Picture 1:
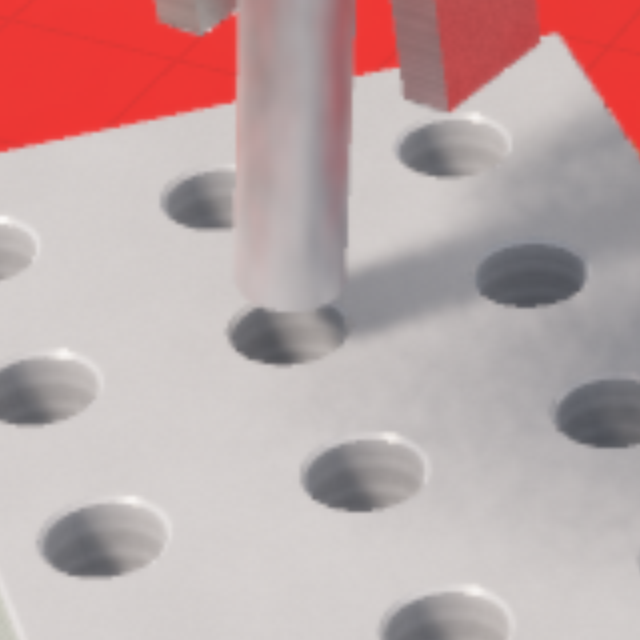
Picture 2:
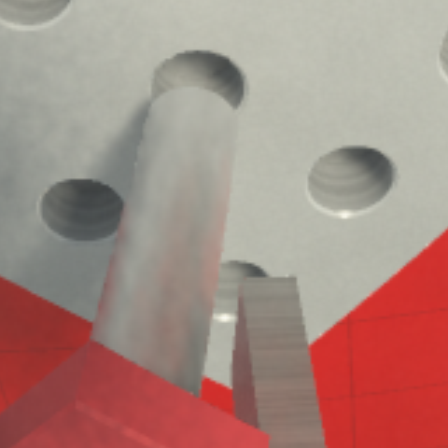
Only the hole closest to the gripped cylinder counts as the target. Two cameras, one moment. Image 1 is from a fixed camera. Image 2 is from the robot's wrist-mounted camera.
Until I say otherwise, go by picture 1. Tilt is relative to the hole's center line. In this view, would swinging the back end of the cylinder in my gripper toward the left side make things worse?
No

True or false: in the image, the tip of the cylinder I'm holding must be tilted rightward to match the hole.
True

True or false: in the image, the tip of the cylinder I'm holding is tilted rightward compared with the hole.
False

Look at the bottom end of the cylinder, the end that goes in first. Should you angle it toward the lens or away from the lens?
toward
